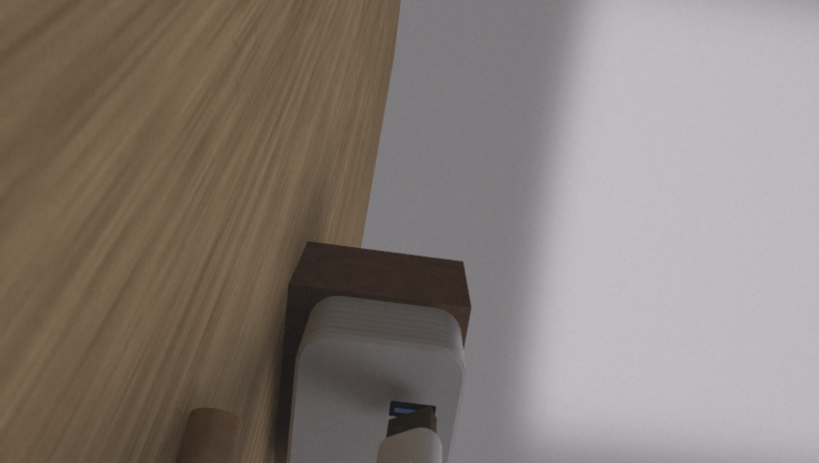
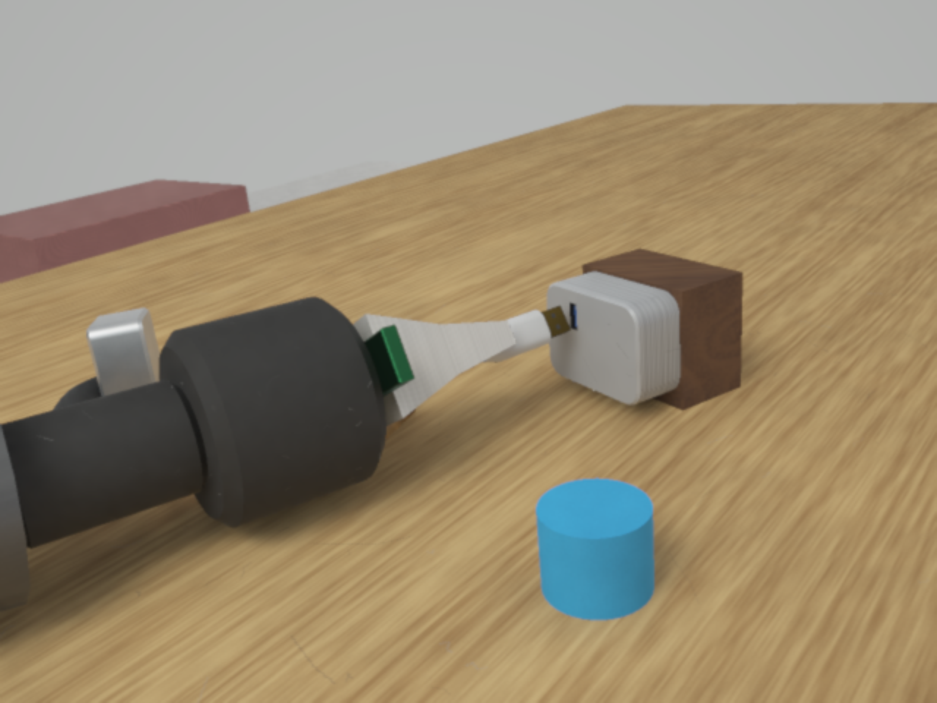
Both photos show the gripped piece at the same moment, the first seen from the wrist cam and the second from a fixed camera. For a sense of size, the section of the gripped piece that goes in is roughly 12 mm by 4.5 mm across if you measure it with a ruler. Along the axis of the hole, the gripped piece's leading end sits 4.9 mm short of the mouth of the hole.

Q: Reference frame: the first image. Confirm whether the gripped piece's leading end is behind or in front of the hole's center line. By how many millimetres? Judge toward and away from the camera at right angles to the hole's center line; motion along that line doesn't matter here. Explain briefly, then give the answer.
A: The first image: leading end at (412, 419), hole at (412, 410)
The second image: leading end at (563, 318), hole at (573, 316)
Let g be the gap along the axis, d the offset away from the first image's camera, and s the offset to the right in the first image
s ≈ 0.1 mm
In the first image it looks 2.1 mm out along the axis: 0.56 g + 0.83 d = 2.1
In the second image it looks 4.3 mm out along the axis: 0.81 g - 0.57 d - 0.17 s = 4.3
Solving: g = 4.8 mm, d = -0.7 mm
Final answer: in front, 0.7 mm

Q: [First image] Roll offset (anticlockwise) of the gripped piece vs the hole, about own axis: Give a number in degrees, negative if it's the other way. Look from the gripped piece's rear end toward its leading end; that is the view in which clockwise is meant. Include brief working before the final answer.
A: Across its leading end, its midline runs from (391, 426) to (434, 412)
Matched to the hole, that would run from (389, 415) to (435, 422)
So it's rolled about 30° anticlockwise
Final answer: 30

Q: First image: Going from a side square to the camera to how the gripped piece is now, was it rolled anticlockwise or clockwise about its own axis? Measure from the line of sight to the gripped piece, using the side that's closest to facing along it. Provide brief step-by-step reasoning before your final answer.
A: Across its leading end, its midline runs from (391, 426) to (434, 412)
Square to the camera, that would run from (389, 417) to (435, 421)
So it's rolled about 27° anticlockwise
Final answer: anticlockwise

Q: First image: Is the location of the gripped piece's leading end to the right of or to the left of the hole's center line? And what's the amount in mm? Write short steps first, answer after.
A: Leading end at (412, 419), hole at (412, 410)
Gap along the axis ≈ 4.9 mm
Pushed straight in, it lands at (412, 408)
Its miss has a component of 0.4 px to the right
Scale that way ≈ 3.73 px/mm
Offset = 0.4 / 3.73 = 0.1 mm
Final answer: right, 0.1 mm
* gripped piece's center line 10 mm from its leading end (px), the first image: (410, 442)
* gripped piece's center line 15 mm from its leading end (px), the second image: (536, 328)
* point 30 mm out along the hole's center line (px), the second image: (518, 333)
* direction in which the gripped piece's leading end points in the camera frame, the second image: [0.83, -0.30, 0.46]
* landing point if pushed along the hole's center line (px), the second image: (572, 316)

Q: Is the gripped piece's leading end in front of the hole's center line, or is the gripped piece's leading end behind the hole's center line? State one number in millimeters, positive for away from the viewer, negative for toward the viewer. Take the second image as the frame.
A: 0.7

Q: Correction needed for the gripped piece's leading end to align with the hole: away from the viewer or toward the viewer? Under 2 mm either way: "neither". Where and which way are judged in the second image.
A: neither

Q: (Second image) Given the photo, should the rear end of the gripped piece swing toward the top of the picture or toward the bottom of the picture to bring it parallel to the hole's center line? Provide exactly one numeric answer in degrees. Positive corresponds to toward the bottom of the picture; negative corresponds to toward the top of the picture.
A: -2

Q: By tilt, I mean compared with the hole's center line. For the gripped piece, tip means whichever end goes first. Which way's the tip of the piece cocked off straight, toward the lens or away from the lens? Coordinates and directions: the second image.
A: Toward

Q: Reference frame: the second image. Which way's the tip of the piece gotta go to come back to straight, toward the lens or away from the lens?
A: Away
